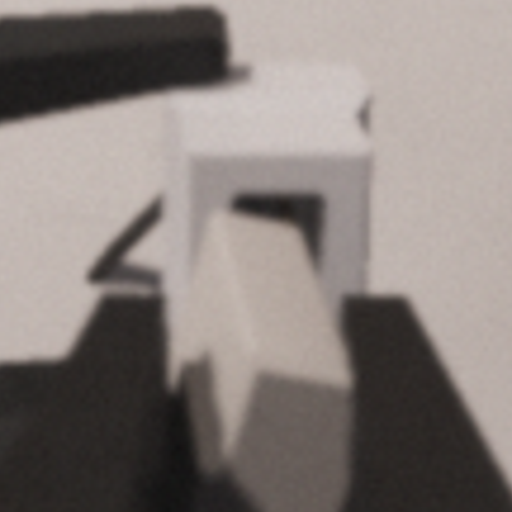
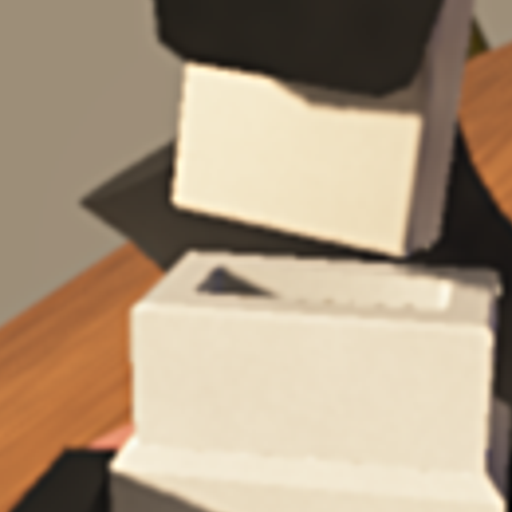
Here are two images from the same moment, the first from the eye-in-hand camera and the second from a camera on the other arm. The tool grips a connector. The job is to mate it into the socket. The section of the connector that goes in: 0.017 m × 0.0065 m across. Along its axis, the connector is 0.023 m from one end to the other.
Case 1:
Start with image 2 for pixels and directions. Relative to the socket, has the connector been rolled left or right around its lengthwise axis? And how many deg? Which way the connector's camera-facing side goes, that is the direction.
15° left
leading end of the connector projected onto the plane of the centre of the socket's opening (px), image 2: (303,303)
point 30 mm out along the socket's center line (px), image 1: (319,510)
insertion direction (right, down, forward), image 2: [-0.01, 0.96, 0.29]
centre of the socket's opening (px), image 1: (276,306)
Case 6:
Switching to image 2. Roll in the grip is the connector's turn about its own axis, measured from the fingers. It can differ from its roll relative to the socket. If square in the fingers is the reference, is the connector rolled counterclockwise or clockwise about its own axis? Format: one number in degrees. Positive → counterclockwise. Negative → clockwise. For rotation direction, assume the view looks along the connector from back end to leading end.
-16
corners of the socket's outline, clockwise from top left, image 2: (216,264), (452,279), (445,310), (190,293)
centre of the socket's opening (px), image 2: (324,286)
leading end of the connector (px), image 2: (304,224)
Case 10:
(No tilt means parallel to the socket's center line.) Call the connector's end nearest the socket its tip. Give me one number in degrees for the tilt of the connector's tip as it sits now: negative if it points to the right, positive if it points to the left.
+7°
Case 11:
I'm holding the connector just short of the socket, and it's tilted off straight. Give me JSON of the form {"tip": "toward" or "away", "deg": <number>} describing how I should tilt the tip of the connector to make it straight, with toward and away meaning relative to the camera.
{"tip": "away", "deg": 3}
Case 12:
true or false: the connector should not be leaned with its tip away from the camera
false
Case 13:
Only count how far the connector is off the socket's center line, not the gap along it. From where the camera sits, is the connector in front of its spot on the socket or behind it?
in front
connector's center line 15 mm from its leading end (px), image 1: (251,444)
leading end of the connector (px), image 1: (223,326)
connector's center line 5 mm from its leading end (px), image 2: (313,150)
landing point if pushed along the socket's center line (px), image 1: (220,297)
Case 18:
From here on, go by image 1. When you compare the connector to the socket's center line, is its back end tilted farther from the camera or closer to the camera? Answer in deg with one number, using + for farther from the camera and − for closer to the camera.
7
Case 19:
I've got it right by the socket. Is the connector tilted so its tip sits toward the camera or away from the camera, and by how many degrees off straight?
Tip toward the camera, 7°
